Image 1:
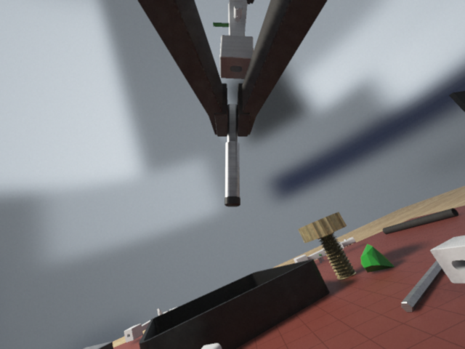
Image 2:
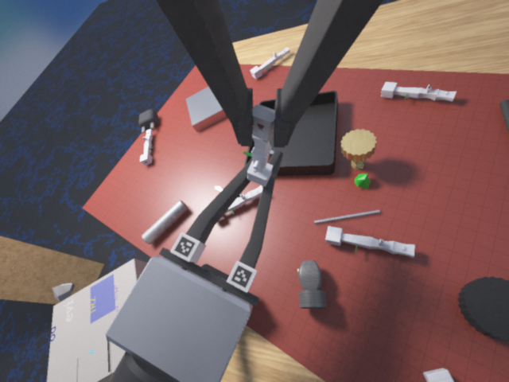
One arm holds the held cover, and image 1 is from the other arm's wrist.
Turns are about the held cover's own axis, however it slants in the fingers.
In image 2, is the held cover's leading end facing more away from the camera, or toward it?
Away
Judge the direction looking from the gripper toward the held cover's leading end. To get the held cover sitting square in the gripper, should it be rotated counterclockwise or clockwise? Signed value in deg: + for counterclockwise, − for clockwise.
22
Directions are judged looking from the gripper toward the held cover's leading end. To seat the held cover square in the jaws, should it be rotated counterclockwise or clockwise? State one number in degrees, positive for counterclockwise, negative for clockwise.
22
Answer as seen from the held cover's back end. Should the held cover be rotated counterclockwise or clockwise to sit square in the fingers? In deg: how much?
22° counterclockwise
